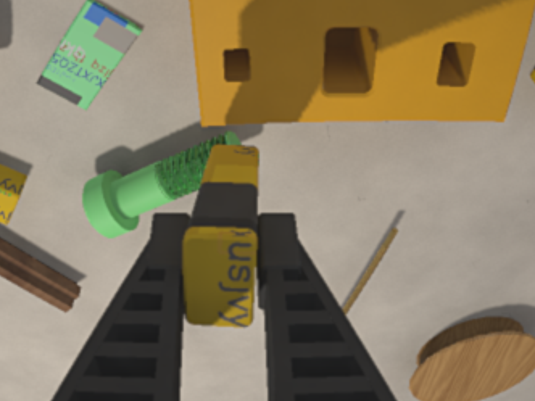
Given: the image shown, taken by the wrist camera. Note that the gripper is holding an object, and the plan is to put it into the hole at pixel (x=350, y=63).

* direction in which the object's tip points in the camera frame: [0.07, -0.43, 0.90]
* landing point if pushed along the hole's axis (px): [234, 151]

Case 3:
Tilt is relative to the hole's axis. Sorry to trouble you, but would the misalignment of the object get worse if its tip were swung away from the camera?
Yes
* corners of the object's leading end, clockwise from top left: [213, 145], [257, 147], [255, 209], [212, 207]
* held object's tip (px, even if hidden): [234, 178]
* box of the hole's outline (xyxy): [322, 28, 380, 95]

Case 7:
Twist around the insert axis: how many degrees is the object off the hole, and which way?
3°, clockwise

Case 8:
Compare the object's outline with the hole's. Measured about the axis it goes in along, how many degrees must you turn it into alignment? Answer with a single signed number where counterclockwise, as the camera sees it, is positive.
+3 degrees
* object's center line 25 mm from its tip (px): [229, 211]
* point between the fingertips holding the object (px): [223, 234]

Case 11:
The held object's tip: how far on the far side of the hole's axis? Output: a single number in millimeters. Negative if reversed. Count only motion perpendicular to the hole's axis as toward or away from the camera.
25
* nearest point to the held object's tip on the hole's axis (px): [359, 86]
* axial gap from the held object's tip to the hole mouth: 12 mm
